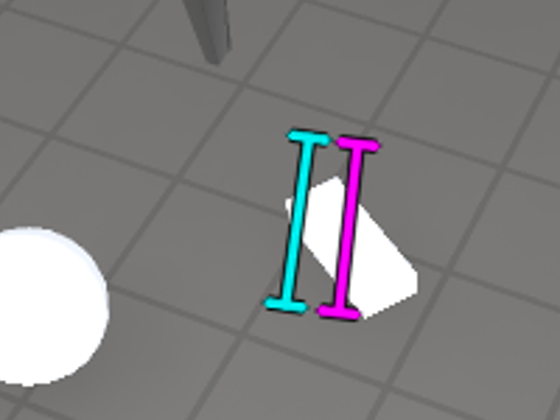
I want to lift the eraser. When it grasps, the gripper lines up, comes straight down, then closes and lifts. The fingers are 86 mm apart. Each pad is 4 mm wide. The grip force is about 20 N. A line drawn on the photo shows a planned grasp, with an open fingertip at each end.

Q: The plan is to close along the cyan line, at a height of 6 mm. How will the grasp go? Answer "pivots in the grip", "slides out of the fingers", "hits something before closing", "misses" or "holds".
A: slides out of the fingers
